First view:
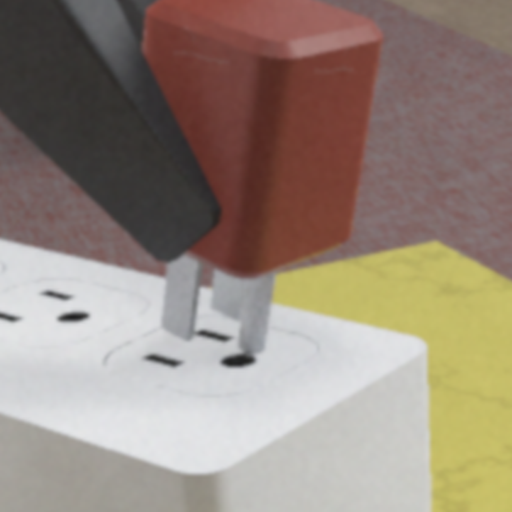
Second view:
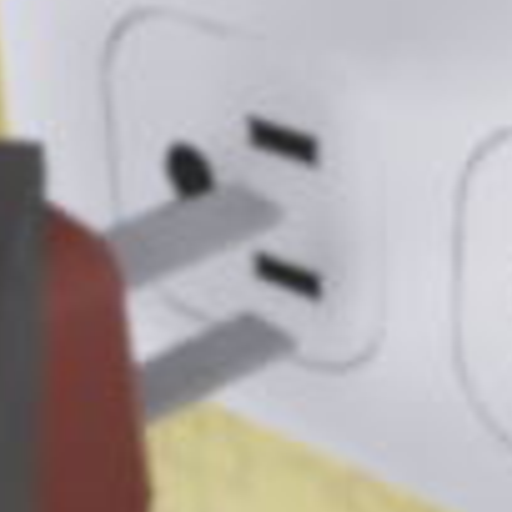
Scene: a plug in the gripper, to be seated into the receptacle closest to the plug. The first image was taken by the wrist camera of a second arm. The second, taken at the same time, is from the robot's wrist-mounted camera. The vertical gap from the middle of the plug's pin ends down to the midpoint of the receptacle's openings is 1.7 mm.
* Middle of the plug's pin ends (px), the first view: (224, 336)
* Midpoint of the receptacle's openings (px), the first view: (211, 353)
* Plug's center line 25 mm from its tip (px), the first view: (242, 199)
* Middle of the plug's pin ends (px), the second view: (233, 244)
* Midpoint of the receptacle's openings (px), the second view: (239, 193)
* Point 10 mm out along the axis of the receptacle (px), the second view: (158, 236)
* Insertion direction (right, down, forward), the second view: [0.61, -0.42, 0.67]
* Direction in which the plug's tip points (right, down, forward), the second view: [0.75, -0.40, 0.53]
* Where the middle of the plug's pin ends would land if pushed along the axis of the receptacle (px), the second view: (246, 237)
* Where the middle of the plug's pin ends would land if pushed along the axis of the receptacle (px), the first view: (225, 345)

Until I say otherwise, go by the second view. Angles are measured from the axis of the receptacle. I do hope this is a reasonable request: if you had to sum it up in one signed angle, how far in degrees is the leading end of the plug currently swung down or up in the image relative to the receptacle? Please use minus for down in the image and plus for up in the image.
-4°

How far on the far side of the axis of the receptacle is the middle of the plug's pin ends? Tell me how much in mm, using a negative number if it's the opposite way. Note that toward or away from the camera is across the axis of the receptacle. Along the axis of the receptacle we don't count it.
2

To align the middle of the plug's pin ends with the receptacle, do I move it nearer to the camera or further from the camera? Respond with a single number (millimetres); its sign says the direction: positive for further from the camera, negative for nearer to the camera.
-2

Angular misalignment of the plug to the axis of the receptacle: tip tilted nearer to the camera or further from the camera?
Nearer

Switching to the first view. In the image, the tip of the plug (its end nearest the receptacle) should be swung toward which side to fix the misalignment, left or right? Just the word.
right

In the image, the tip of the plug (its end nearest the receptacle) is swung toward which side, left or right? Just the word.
left
